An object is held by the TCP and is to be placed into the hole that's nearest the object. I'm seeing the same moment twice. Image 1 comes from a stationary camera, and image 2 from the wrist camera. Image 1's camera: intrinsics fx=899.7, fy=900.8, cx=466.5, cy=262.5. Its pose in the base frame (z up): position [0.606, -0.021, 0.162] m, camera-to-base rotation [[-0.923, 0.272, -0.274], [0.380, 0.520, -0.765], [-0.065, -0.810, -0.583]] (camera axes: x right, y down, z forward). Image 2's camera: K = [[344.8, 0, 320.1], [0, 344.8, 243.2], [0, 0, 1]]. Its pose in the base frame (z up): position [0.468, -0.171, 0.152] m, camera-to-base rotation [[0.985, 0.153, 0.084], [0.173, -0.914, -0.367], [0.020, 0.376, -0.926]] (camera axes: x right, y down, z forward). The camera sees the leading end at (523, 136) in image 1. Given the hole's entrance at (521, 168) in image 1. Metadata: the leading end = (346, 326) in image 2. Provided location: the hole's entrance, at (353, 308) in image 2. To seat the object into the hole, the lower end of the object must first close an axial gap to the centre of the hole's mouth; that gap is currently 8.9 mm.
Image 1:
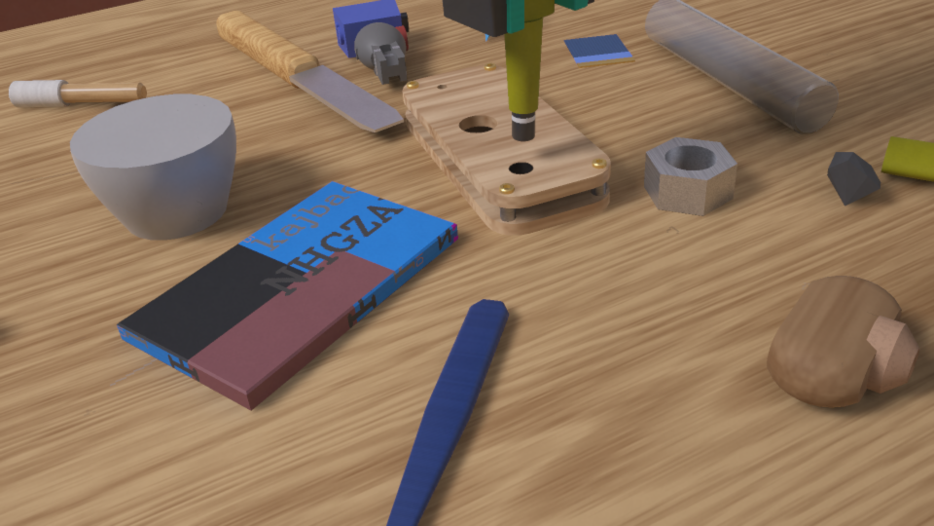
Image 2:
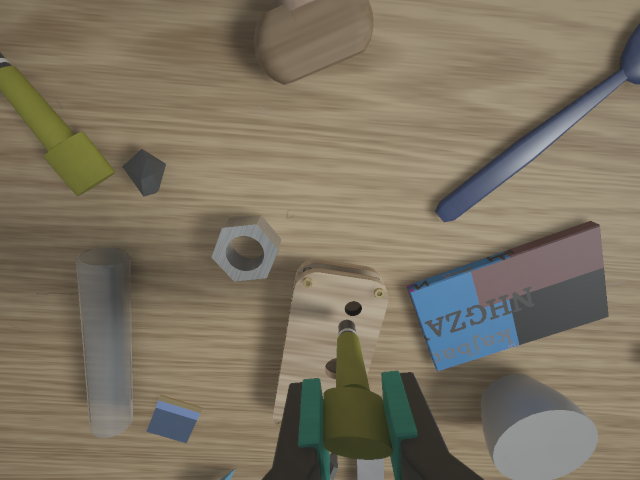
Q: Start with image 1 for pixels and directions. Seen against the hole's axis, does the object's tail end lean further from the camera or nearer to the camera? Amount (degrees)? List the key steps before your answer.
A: If it were straight, the object would be seen about 62° from end-on
It's seen about 63° from end-on
Its tail end leans 63 - 62 = 1° further from the camera, so its leading end points nearer to the camera
Answer: 1 deg further

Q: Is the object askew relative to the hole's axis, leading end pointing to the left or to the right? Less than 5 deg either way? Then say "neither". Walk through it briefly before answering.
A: Leading end at (523, 136)
30 mm back along its center line: (523, 47)
If it were straight, that would be at (520, 48)
The difference has a component of 2.6 px to the right
At about 3.28 px/mm, that's 2.6 / 3.28 = 0.8 mm
Its tail end leans asin(0.8 / 30) = 2° that way, so its leading end points to the left
Answer: neither

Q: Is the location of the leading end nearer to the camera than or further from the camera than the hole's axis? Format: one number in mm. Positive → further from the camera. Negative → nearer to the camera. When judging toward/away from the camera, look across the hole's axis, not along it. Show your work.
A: Image 1: leading end at (523, 136), hole at (521, 168)
Image 2: leading end at (346, 326), hole at (353, 308)
Let g be the gap along the axis, d the offset away from image 1's camera, and s the offset to the right in image 1
s ≈ 1.2 mm
In image 1 it looks 10.2 mm out along the axis: 0.87 g + 0.5 d = 10.2
In image 2 it looks -4.4 mm across the axis (right is positive): -0.72 d - 0.7 s = -4.4
Solving: g = 8.9 mm, d = 4.9 mm
Answer: +4.9

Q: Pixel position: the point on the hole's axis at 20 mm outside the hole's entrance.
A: (519, 112)

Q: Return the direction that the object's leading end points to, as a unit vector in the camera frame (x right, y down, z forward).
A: [0.04, 0.82, 0.57]

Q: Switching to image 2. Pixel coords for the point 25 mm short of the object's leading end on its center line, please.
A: (350, 366)

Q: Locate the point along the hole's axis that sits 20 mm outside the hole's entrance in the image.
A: (358, 335)

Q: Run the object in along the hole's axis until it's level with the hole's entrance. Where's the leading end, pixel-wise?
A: (344, 315)

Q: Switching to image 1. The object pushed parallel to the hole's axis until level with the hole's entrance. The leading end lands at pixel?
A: (524, 160)
